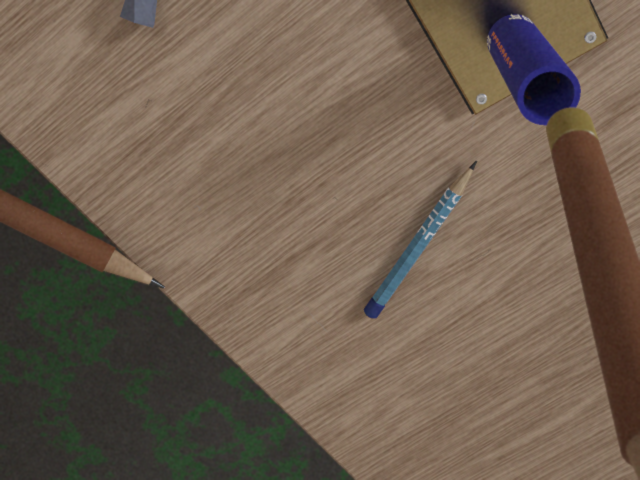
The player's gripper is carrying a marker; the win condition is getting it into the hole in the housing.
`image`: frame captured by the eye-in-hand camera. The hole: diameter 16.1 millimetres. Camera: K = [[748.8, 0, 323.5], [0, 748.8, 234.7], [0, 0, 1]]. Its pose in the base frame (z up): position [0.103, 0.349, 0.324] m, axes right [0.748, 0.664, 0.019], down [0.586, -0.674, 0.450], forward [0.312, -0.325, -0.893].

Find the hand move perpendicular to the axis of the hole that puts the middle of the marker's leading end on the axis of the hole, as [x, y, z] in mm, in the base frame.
[0.3, -0.1, 0.0]
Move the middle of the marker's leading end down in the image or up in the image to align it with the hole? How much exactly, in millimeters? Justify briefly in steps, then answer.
Leading end at [568, 125], hole at [548, 95]
Gap along the axis ≈ 27.3 mm
Pushed straight in, it lands at [548, 95]
Its miss has a component of 0.8 px up in the image
Scale that way ≈ 3.03 px/mm
Offset = 0.8 / 3.03 = 0.3 mm
Answer: 0.3 mm down
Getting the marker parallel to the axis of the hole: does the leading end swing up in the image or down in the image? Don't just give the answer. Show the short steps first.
Leading end at [568, 125]
50 mm back along its center line: [597, 228]
If it were straight, that would be at [619, 204]
The difference has a component of 26.9 px down in the image
At about 3.86 px/mm, that's 26.9 / 3.86 = 7.0 mm
Its back end leans asin(7.0 / 50) = 8° that way, so its leading end points up in the image
Answer: down
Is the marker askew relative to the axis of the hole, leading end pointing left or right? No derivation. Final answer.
right
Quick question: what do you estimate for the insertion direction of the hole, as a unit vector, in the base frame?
[0.02, 0.08, -1.00]
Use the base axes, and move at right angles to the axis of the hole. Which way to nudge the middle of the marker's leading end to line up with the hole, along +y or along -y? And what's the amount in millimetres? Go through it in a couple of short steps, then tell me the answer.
Move right ≈ 0.1 mm, along [0.75, 0.66, 0.07]
Move down in the image ≈ 0.3 mm, along [0.66, -0.75, -0.04]
y: 0.1 × 0.66 + 0.3 × -0.75 = -0.2 mm
Answer: 0.2 mm -y
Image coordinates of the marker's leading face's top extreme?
[572, 109]
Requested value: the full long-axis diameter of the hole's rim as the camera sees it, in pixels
53
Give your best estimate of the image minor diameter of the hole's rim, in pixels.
46
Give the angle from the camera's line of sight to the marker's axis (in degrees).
30
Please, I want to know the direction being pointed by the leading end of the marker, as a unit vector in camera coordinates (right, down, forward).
[0.12, -0.60, 0.79]
